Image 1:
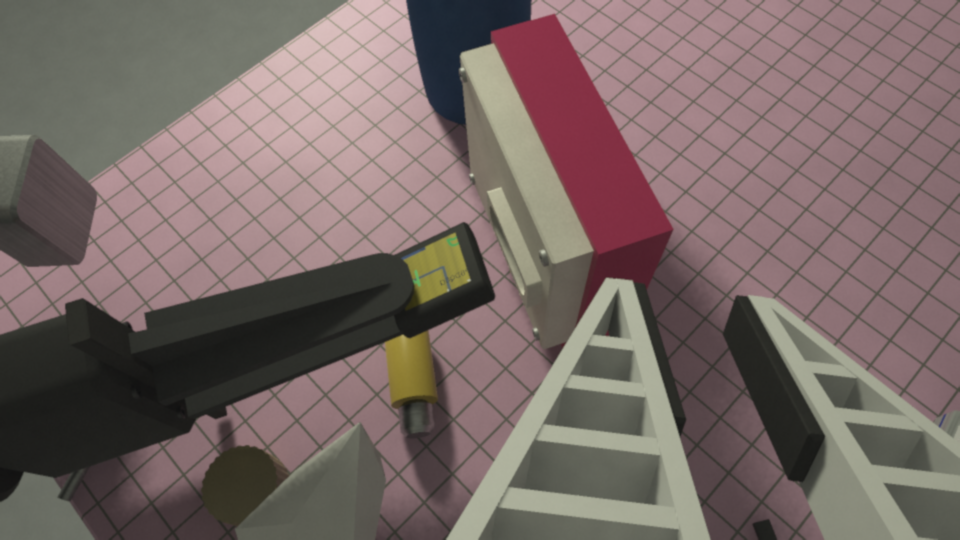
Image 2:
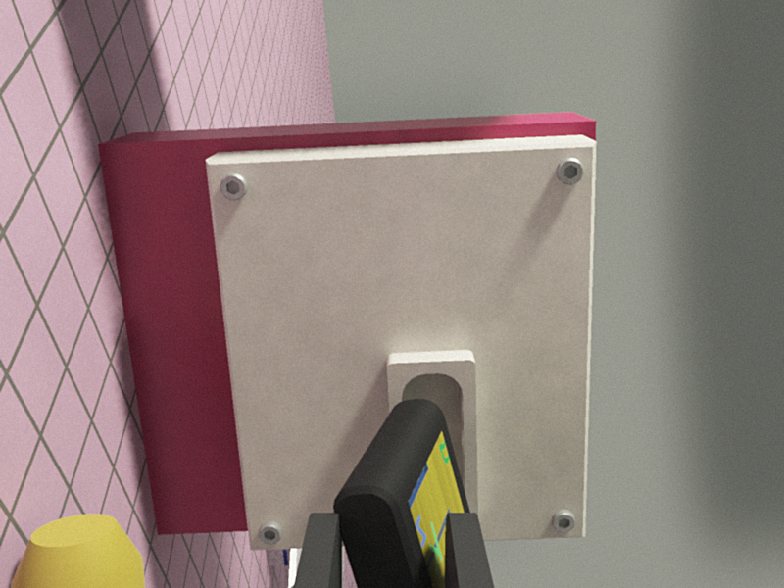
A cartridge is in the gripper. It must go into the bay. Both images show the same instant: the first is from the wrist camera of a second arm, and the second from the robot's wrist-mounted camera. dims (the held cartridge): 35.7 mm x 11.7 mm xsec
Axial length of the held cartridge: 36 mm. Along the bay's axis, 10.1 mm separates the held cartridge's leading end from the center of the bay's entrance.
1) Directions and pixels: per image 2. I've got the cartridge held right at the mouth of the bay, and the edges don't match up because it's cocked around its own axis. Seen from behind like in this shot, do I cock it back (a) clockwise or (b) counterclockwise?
a
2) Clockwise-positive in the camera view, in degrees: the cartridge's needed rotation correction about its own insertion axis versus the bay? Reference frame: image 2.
13°
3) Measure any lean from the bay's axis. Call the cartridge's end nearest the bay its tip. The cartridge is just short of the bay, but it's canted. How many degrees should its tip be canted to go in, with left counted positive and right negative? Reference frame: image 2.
+16°
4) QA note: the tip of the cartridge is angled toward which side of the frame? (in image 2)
Right
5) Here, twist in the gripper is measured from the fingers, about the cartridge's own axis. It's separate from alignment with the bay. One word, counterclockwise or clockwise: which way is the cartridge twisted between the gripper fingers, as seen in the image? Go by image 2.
counterclockwise
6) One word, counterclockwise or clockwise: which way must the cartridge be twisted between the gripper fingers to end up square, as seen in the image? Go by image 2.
clockwise
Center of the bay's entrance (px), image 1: [506, 249]
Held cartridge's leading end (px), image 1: [480, 258]
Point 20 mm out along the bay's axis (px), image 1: [455, 266]
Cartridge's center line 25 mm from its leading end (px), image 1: [420, 286]
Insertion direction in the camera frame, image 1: [0.94, -0.31, 0.11]
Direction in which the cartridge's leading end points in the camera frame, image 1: [0.90, -0.41, -0.14]
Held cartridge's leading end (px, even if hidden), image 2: [434, 476]
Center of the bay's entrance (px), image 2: [434, 452]
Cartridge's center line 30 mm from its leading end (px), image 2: [395, 562]
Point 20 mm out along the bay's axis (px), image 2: [439, 501]
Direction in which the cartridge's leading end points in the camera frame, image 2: [0.27, -0.29, 0.92]
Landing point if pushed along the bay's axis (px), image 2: [432, 452]
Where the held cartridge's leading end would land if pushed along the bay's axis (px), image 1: [506, 250]
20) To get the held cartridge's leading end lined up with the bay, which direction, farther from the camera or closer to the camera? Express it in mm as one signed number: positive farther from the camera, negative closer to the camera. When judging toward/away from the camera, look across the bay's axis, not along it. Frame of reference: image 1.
0
